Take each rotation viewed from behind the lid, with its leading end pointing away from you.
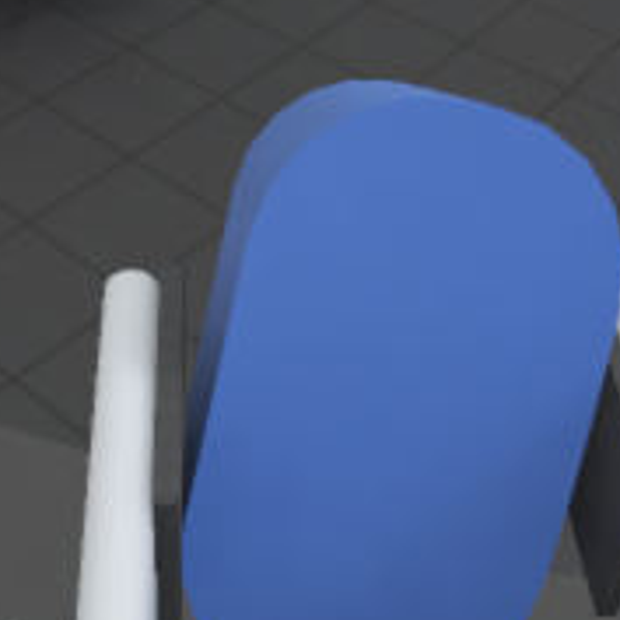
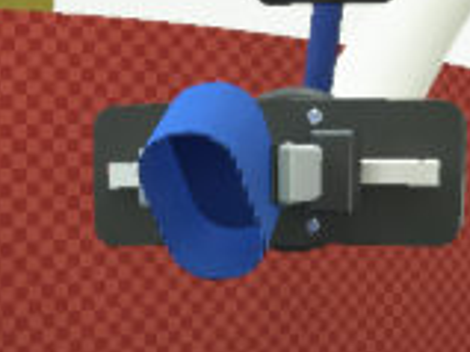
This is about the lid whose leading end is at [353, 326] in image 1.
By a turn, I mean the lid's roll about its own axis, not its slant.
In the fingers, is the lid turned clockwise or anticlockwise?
clockwise
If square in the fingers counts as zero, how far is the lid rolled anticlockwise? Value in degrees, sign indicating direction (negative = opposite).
-12
